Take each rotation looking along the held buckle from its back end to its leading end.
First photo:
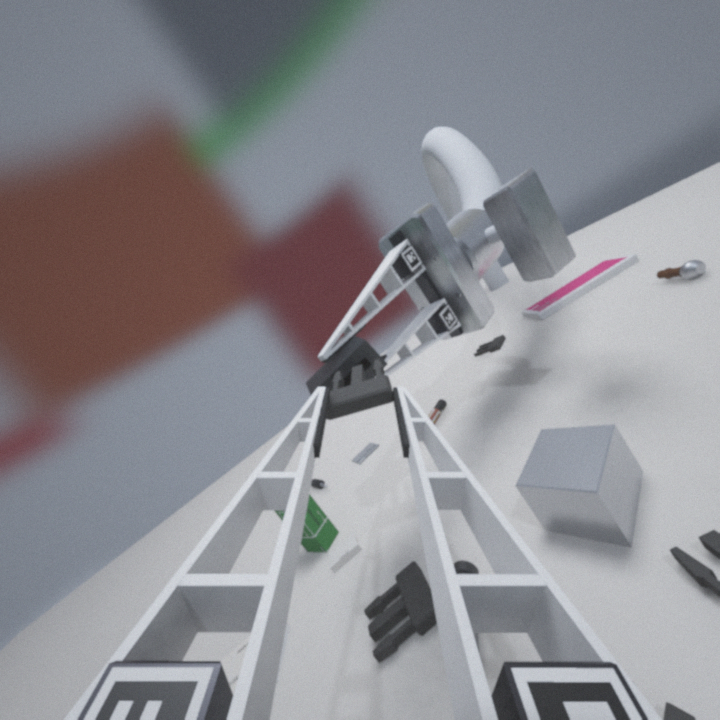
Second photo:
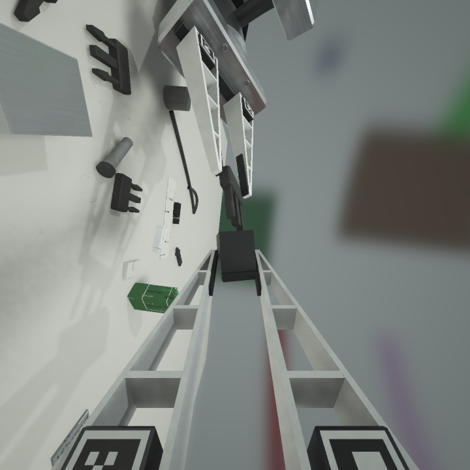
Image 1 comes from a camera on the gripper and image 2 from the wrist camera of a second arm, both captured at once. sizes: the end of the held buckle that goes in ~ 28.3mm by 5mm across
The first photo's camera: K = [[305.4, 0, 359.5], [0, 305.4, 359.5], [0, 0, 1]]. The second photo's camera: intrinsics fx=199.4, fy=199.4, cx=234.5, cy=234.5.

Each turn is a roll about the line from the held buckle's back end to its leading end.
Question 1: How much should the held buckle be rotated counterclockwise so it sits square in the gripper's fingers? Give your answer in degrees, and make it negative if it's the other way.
-18.8
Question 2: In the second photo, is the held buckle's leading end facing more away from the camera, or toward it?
Toward
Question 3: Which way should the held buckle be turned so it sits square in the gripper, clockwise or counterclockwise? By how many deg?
Clockwise, 18.8 degrees
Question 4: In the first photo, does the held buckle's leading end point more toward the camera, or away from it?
Away
